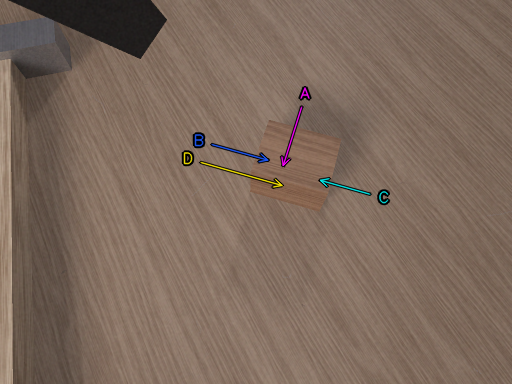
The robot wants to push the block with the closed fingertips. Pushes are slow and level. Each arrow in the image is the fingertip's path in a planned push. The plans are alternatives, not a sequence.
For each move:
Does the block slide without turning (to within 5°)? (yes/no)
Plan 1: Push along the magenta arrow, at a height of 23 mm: no
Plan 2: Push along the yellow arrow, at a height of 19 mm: no
